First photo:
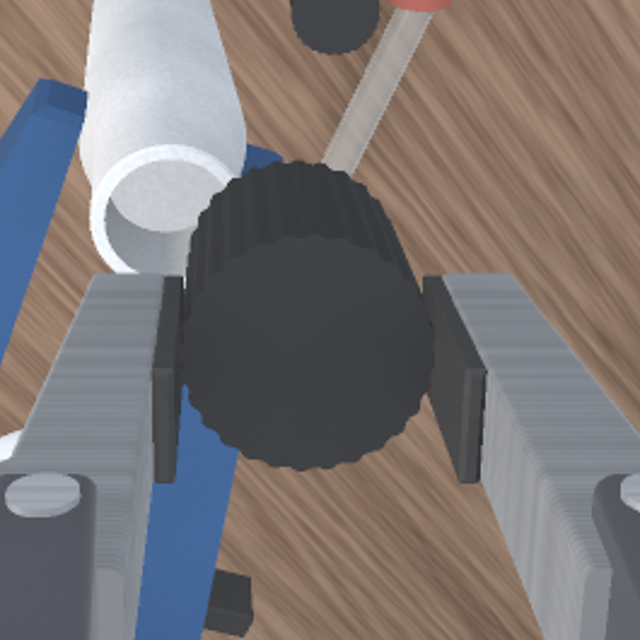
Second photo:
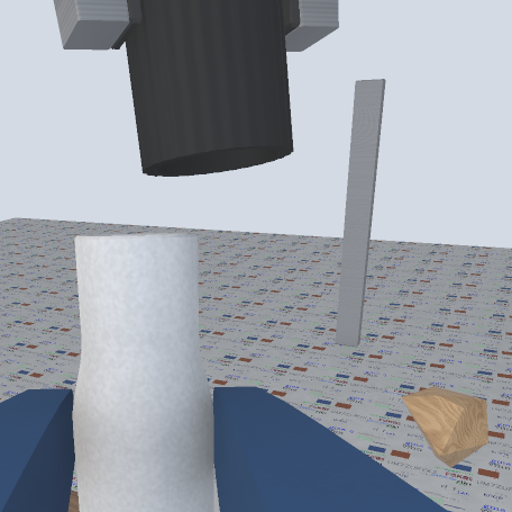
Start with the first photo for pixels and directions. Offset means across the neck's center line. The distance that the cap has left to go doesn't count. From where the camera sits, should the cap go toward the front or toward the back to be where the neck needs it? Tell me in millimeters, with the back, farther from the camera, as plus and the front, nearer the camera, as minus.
-3.5 mm

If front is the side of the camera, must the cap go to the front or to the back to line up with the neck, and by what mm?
To the front, 3.5 mm.

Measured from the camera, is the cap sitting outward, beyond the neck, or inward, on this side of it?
Outward

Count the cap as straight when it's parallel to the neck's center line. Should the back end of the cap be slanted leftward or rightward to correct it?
It should be slanted rightward.

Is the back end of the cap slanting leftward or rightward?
It slants leftward.

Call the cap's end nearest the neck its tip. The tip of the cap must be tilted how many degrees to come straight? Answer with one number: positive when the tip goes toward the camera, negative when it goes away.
+6°

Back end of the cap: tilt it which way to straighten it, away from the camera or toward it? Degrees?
Away from the camera, 6°

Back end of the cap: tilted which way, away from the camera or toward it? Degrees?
Toward the camera, 6°

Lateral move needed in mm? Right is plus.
-13.3 mm

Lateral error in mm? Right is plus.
13.3 mm

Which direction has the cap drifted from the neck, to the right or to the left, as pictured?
It has drifted to the right.
